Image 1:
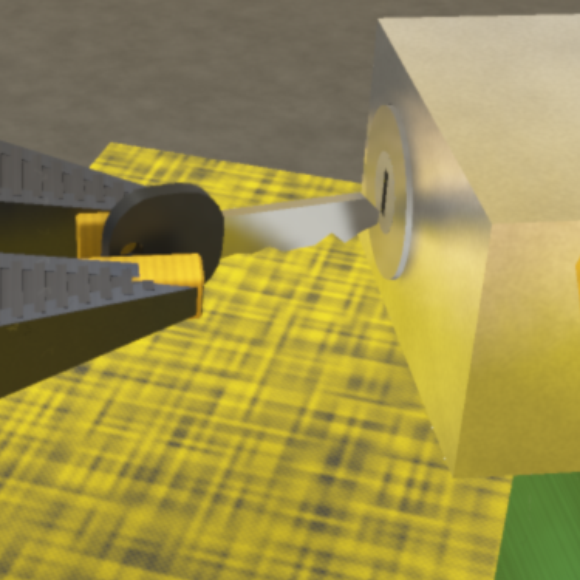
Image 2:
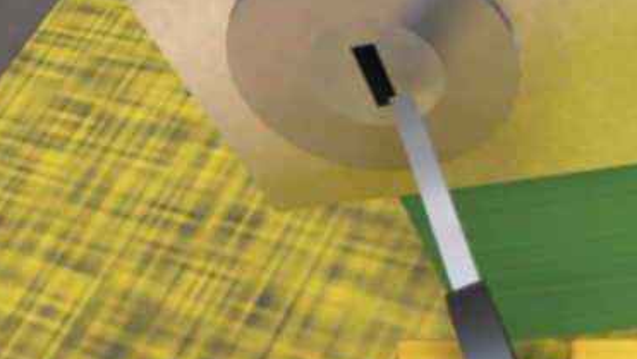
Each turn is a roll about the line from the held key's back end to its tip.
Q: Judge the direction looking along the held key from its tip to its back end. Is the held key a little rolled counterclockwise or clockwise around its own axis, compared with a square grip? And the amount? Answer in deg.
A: clockwise, 14 degrees
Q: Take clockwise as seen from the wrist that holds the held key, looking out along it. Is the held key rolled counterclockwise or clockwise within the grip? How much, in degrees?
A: counterclockwise, 14 degrees
